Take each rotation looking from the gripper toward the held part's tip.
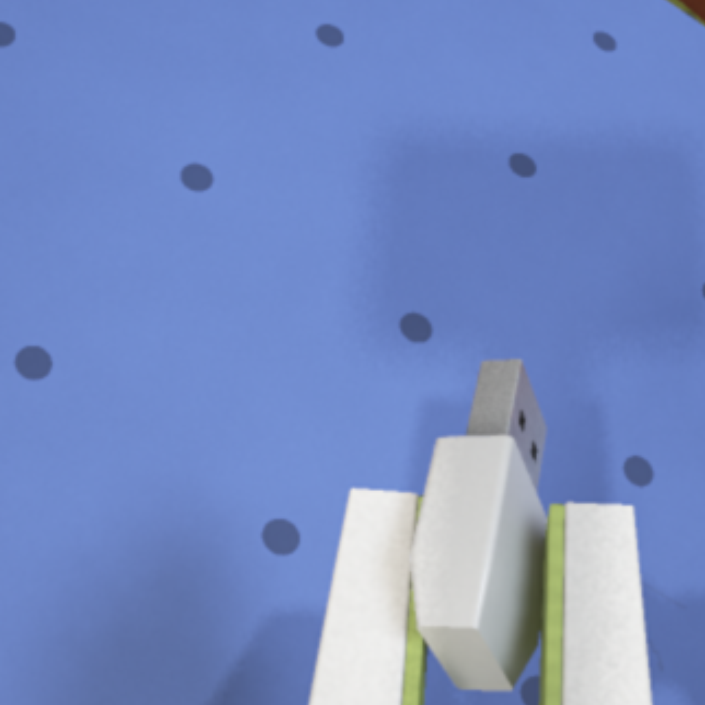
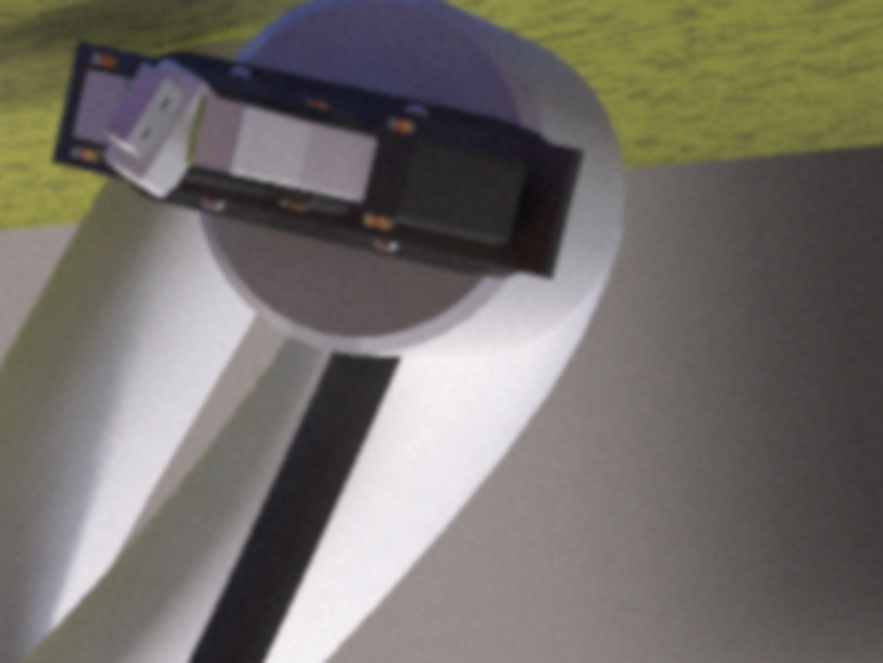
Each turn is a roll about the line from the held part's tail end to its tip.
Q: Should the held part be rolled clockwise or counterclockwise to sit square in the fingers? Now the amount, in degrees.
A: 17° clockwise
